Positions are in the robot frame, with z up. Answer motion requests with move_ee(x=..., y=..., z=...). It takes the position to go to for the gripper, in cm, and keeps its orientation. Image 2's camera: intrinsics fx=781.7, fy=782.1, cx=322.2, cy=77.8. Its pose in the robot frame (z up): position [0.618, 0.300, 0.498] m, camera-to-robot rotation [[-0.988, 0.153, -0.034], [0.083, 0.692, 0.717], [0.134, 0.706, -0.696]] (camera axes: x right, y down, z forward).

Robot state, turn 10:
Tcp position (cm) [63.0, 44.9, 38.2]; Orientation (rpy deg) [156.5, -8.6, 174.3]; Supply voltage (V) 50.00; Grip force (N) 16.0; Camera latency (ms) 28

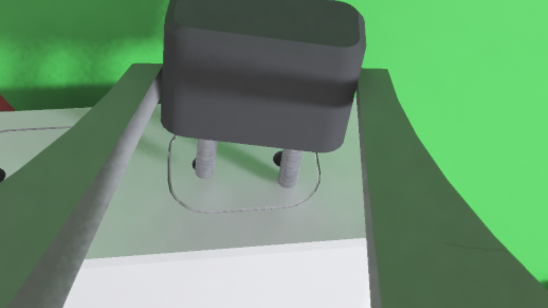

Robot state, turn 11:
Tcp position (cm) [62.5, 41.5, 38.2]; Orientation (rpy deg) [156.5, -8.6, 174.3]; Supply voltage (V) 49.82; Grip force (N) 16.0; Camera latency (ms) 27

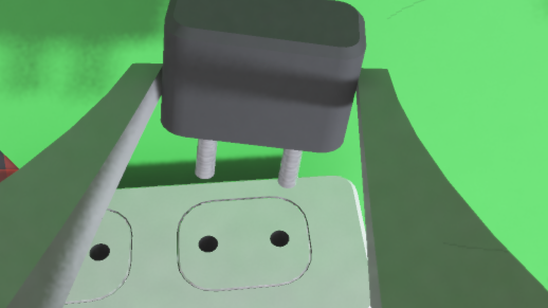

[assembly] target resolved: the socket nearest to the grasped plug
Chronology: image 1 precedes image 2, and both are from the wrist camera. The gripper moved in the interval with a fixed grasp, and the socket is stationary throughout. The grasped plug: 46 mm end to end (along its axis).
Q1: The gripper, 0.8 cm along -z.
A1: move_ee(x=62.5, y=41.5, z=37.4)
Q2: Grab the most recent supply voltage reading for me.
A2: 49.82 V
